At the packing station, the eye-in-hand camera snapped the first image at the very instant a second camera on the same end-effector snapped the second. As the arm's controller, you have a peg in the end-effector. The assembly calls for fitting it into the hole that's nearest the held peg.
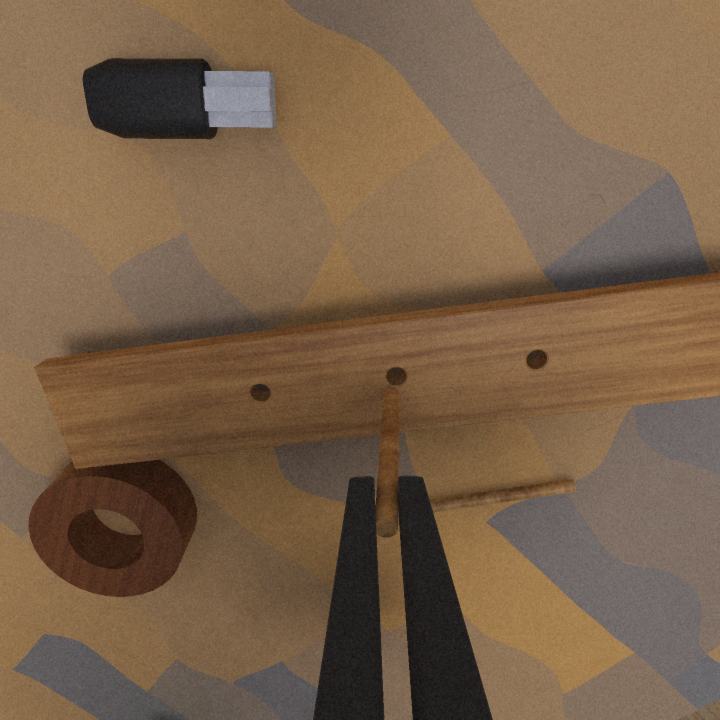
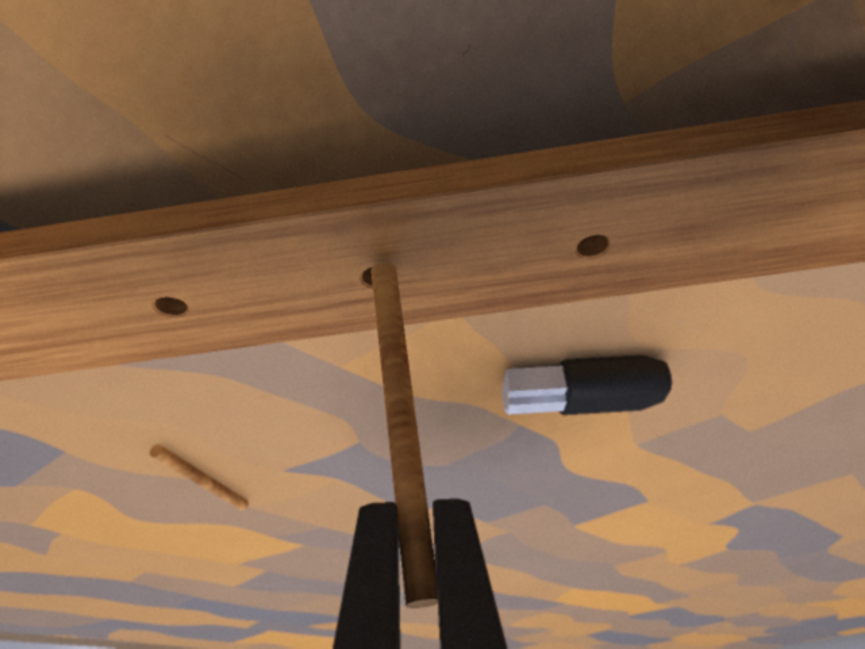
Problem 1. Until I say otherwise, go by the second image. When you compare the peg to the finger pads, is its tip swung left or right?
left
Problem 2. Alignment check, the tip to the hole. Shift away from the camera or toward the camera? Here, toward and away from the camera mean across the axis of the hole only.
away
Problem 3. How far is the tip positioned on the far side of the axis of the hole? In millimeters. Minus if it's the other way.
-4.3
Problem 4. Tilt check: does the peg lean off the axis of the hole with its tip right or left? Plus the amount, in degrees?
left, 3.3°
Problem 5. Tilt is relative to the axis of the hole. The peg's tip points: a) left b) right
a
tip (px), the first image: (391, 395)
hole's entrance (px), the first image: (396, 377)
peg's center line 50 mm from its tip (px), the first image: (386, 523)
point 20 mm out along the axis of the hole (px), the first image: (400, 414)
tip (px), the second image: (383, 270)
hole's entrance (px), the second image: (377, 278)
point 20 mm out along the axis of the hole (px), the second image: (381, 380)
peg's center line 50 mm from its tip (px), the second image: (421, 593)
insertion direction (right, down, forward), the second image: [-0.07, -0.82, 0.57]
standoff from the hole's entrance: 1.9 mm
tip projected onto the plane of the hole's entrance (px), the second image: (383, 261)
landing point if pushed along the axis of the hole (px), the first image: (391, 391)
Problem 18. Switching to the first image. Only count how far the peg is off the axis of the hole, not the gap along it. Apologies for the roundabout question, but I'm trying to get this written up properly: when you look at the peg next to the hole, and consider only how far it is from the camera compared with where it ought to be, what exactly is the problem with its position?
It's too far from the camera
